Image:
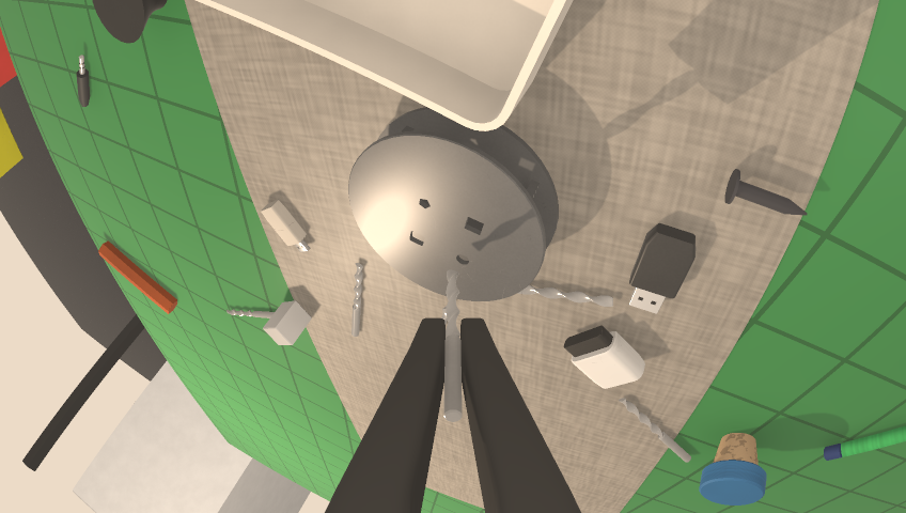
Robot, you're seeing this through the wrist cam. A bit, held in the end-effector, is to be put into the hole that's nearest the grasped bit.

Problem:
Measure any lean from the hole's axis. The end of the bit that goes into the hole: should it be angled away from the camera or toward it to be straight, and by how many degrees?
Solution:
Toward the camera, 24°
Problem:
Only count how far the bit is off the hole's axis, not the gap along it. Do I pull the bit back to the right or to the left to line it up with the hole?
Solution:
right
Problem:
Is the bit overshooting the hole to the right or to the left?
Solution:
left
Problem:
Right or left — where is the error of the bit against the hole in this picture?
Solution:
Left
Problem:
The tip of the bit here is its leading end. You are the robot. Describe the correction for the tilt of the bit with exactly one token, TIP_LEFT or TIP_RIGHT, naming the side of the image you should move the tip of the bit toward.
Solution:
TIP_RIGHT
